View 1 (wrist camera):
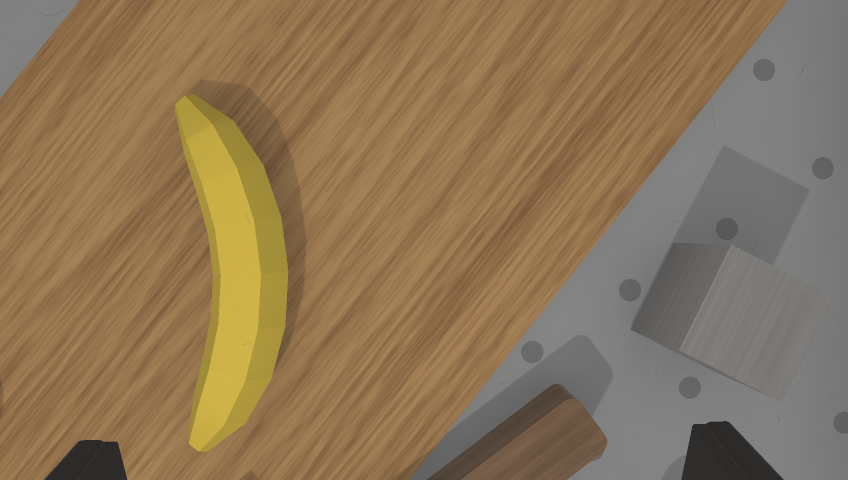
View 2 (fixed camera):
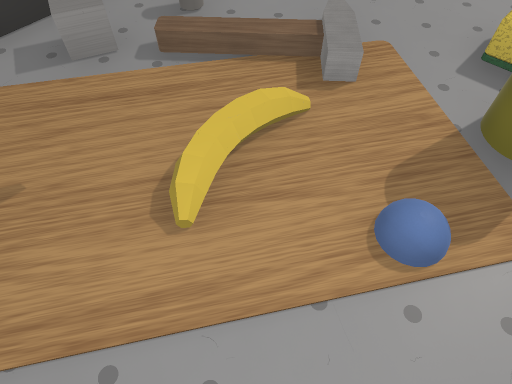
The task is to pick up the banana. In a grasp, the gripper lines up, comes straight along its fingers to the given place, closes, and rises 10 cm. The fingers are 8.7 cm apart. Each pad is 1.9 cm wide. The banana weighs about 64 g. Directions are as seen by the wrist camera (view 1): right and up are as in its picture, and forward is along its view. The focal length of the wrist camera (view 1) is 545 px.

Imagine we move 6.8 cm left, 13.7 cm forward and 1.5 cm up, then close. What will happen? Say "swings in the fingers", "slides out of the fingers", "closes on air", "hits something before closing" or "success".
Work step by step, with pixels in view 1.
Open fingertips: (144, 296) and (359, 291)
Their height above the table: 1.1 cm
Way in: clear.
The fingers overlap it by 1.9 cm from their tips.
Width at the pads: 3.0 cm
Once gripped, the pads press on it head-on.
Weight: about 64 g
Center of mass: (235, 273)
The pads can hold that.
Answer: success

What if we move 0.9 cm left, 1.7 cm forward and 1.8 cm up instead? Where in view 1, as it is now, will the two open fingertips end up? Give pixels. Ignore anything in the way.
(130, 347) and (592, 336)

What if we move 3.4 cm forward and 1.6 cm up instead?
(215, 343) and (609, 334)
